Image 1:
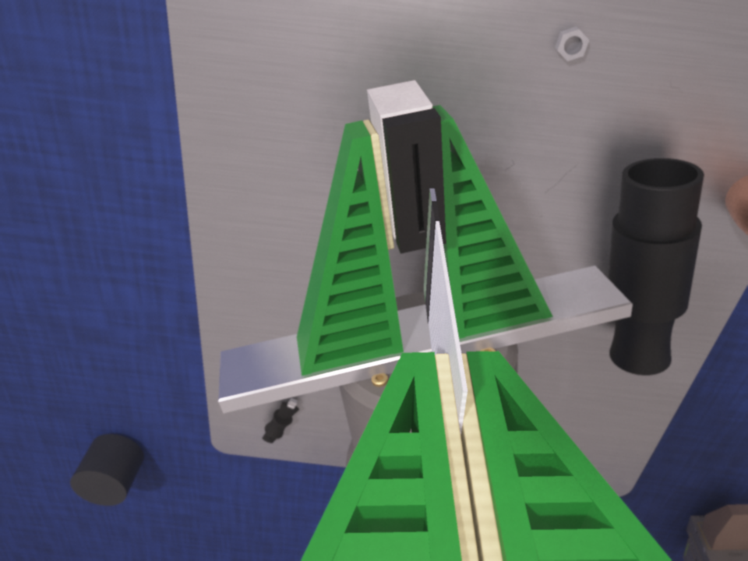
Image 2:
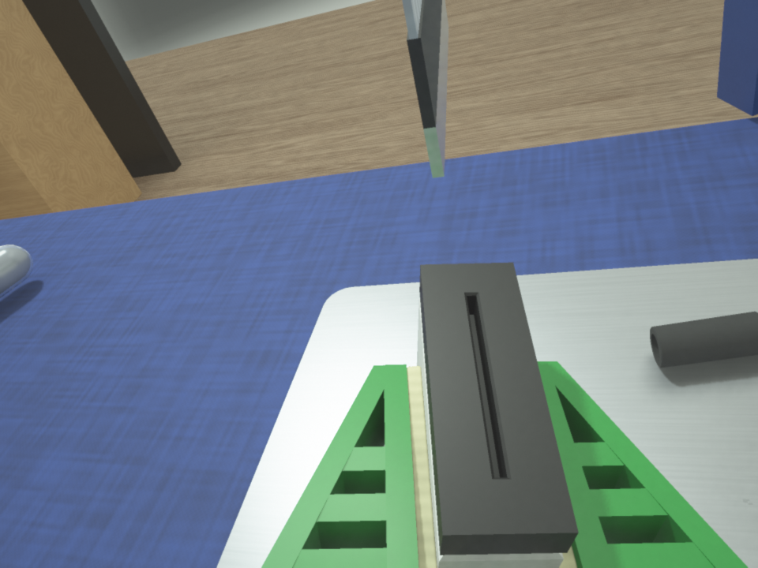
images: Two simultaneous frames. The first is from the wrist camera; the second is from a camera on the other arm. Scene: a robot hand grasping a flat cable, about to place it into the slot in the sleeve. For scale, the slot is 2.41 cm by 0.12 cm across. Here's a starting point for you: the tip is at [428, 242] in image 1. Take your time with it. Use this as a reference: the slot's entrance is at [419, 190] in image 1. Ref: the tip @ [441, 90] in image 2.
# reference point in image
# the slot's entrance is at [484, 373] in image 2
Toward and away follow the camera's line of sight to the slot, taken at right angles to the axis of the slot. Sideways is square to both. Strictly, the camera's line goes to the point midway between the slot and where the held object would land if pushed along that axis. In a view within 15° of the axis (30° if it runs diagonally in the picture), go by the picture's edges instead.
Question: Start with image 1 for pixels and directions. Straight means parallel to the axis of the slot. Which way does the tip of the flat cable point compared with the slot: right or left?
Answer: Right

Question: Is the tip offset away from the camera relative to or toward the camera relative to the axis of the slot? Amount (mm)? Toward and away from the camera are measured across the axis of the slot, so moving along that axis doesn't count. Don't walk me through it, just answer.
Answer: Toward, 9.0 mm

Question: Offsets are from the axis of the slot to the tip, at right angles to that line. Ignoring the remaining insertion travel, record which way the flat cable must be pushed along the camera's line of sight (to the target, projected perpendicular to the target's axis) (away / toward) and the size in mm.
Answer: Away, 9.0 mm

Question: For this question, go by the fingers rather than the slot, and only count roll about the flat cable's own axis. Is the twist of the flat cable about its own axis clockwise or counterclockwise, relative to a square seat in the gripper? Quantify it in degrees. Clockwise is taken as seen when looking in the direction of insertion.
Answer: 0°

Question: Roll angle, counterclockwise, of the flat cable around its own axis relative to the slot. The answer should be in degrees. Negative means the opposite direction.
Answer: -6

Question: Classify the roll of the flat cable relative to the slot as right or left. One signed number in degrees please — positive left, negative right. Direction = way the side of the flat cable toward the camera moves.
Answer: -6

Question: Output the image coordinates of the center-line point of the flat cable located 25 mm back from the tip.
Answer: [441, 338]

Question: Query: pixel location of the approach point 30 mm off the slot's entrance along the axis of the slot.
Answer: [458, 266]

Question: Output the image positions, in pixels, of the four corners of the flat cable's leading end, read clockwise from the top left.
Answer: [429, 189], [434, 189], [427, 288], [423, 288]

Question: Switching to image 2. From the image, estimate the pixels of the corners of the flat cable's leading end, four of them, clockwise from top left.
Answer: [440, 29], [448, 28], [444, 174], [432, 176]

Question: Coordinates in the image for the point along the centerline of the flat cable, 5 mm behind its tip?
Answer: [432, 32]

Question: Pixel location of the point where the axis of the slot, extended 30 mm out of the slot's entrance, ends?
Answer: [526, 137]

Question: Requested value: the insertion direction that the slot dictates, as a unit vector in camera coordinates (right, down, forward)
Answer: [0.02, 0.69, 0.72]

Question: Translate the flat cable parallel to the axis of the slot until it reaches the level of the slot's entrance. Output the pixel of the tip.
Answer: [428, 322]

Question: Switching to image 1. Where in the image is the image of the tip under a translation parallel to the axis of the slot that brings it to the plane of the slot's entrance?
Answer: [393, 167]

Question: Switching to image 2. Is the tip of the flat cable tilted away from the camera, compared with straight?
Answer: Yes
